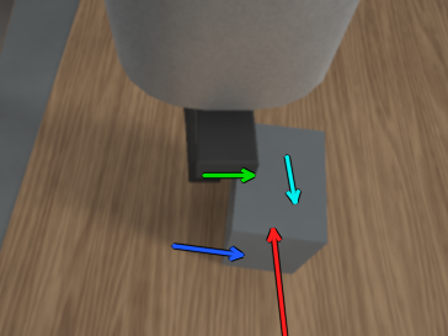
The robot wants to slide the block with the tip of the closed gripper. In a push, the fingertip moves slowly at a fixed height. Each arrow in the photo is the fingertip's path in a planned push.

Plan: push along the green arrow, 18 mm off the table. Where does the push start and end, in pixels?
From [204, 175] to [252, 175]

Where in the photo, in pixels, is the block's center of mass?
[269, 203]

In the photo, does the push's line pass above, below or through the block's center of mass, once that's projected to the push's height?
Above it

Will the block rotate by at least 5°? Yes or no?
Yes
